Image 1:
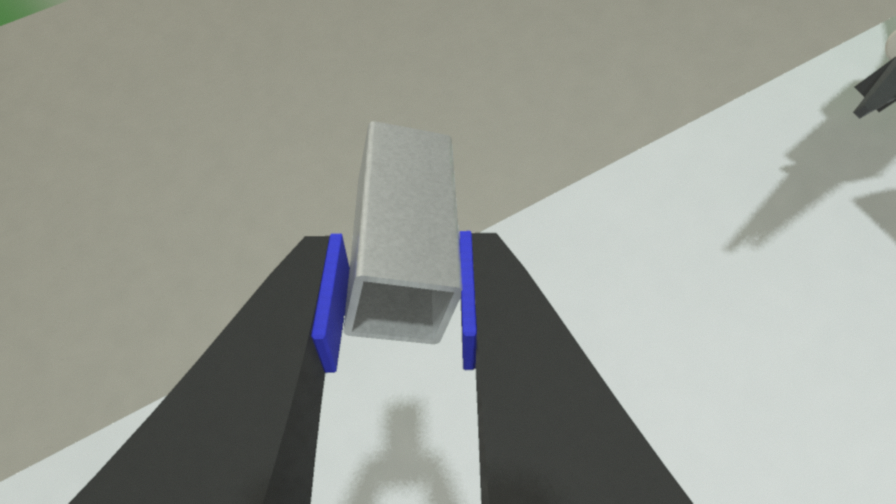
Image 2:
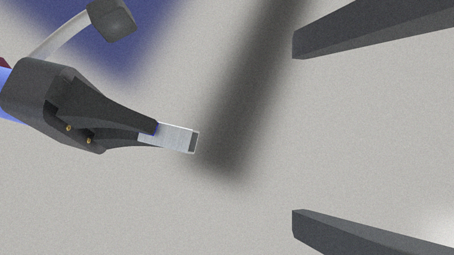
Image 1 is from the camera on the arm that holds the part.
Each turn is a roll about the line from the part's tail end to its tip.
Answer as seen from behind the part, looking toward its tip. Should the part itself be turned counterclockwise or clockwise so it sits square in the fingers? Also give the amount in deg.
Counterclockwise, 16 deg
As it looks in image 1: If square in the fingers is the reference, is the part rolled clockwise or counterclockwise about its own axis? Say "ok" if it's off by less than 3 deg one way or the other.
Clockwise
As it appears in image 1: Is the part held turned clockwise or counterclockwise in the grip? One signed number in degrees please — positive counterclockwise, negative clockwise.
-16
